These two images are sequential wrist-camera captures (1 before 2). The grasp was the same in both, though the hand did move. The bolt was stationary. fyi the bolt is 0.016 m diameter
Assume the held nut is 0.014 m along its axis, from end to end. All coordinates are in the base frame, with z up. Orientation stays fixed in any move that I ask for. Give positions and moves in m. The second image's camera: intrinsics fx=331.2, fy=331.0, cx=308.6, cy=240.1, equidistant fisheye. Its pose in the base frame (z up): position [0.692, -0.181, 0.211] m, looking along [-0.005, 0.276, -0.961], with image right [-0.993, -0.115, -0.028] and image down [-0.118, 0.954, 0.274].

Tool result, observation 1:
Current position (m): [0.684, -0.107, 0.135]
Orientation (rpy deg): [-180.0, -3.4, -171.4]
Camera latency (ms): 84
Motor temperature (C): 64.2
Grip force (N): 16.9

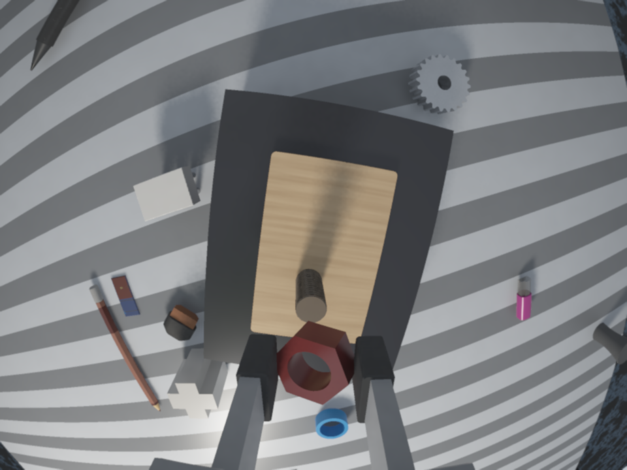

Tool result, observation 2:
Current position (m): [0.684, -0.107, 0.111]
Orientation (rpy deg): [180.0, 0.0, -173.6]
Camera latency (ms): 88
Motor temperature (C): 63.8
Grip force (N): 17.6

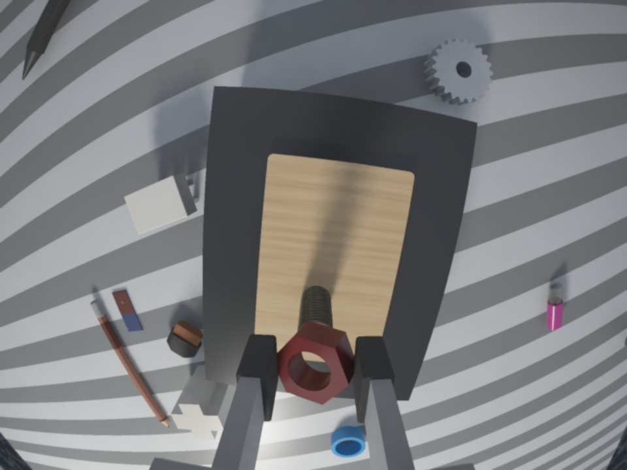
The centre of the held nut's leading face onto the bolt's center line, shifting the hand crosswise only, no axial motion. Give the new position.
[0.687, -0.106, 0.111]

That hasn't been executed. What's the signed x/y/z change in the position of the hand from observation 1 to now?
[0.000, 0.000, -0.024]

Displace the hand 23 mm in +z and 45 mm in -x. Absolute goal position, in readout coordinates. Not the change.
[0.639, -0.107, 0.134]
